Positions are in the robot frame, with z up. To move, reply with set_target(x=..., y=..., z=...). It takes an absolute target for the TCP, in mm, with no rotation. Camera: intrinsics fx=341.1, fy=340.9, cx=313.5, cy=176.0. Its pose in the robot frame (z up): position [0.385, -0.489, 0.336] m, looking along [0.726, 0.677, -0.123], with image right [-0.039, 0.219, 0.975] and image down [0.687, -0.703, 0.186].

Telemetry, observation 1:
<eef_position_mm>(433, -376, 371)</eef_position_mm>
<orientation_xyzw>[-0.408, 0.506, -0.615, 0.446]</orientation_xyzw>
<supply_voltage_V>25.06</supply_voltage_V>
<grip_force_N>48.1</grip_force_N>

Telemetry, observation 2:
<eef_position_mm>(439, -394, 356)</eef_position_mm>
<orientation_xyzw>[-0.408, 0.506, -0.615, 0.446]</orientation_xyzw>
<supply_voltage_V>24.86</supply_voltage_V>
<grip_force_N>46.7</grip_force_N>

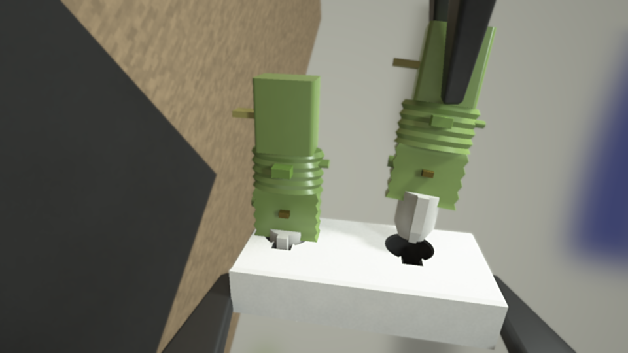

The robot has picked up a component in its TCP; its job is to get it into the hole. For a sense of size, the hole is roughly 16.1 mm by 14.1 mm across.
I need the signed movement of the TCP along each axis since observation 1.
(6, -18, -15)
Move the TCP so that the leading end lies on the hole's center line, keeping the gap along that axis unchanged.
set_target(x=438, y=-396, z=356)
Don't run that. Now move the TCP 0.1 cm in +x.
set_target(x=440, y=-394, z=356)
